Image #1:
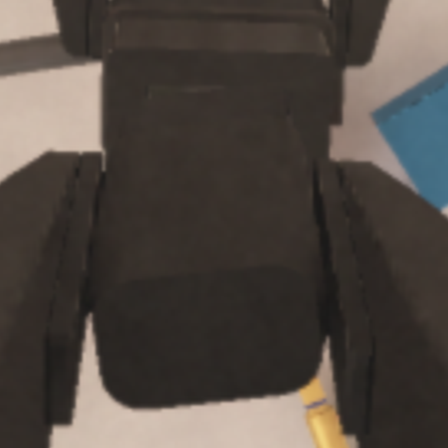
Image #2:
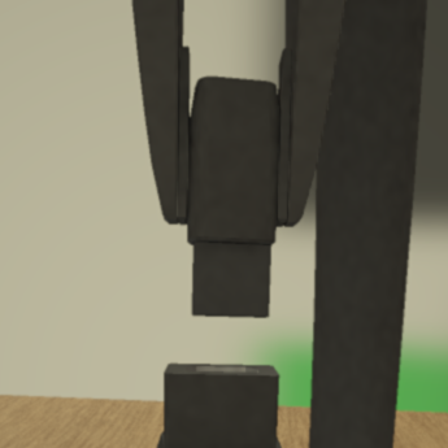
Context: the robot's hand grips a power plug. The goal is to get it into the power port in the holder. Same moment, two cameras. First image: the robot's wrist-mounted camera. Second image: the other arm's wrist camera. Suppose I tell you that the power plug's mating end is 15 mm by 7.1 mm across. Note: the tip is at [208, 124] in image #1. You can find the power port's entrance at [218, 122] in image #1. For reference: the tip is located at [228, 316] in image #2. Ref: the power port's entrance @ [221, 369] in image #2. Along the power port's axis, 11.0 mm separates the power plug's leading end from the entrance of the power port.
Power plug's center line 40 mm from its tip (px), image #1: [207, 310]
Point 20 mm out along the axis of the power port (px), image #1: [221, 178]
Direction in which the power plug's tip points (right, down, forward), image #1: [0.01, -0.23, 0.97]
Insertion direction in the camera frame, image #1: [0.00, -0.15, 0.99]
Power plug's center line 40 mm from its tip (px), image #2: [234, 110]
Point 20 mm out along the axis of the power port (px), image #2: [223, 271]
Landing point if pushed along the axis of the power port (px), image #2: [227, 371]
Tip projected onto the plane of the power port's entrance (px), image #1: [207, 97]
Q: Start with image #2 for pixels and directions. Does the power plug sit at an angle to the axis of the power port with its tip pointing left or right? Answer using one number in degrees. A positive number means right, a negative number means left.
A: 0
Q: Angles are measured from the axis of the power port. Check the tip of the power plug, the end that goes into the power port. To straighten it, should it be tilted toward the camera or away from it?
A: Away from it
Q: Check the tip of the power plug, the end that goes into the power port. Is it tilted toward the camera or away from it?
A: Toward the camera
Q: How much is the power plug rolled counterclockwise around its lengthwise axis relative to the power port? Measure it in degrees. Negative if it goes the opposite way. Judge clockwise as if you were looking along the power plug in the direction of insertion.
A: 9
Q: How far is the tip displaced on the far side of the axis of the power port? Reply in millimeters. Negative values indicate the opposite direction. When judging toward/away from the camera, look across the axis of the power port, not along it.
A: -2.6
